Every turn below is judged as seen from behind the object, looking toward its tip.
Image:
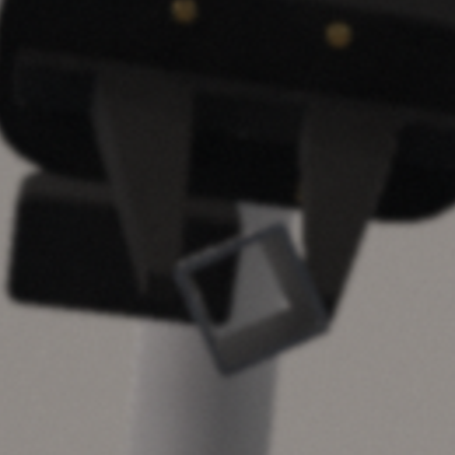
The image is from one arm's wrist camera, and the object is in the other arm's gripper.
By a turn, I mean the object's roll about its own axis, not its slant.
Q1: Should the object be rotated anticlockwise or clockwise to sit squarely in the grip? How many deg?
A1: anticlockwise, 32 deg
